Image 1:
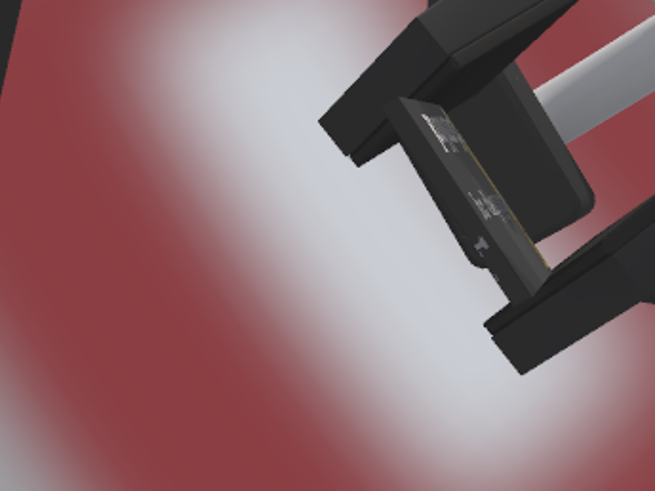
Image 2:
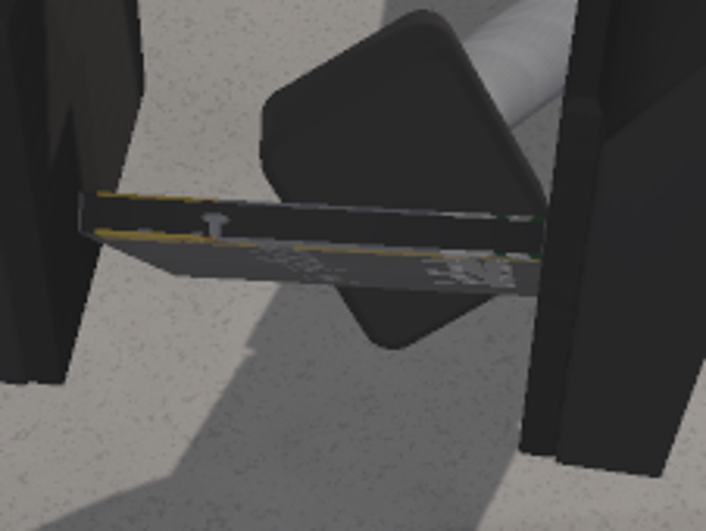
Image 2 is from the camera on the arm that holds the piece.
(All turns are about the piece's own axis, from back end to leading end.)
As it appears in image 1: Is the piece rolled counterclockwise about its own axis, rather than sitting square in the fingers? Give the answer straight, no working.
no
